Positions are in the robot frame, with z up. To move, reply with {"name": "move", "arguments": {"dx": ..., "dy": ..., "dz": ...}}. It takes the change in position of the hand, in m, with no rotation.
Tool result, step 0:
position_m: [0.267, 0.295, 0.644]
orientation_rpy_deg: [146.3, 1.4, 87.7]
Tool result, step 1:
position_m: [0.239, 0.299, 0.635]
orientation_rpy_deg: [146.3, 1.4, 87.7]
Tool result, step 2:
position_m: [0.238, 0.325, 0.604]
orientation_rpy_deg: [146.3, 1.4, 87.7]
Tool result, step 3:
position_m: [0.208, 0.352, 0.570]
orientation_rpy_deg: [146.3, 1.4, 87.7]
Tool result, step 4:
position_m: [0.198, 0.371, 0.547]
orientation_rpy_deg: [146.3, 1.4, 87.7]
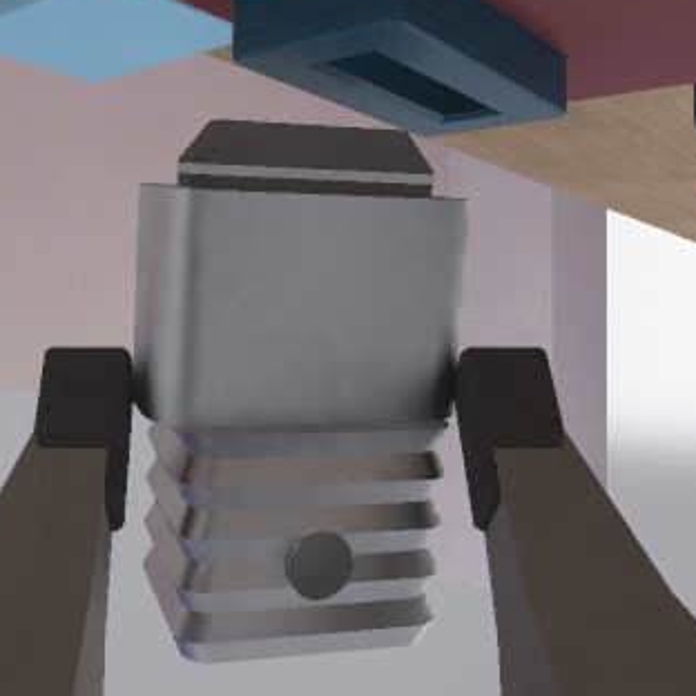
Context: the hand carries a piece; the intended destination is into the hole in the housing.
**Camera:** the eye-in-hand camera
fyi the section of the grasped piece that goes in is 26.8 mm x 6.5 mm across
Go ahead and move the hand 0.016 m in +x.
{"name": "move", "arguments": {"dx": 0.016, "dy": 0.000, "dz": 0.000}}
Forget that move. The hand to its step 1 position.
{"name": "move", "arguments": {"dx": 0.041, "dy": -0.072, "dz": 0.088}}
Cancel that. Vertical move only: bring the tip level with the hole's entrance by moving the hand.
{"name": "move", "arguments": {"dx": 0.000, "dy": 0.000, "dz": -0.004}}
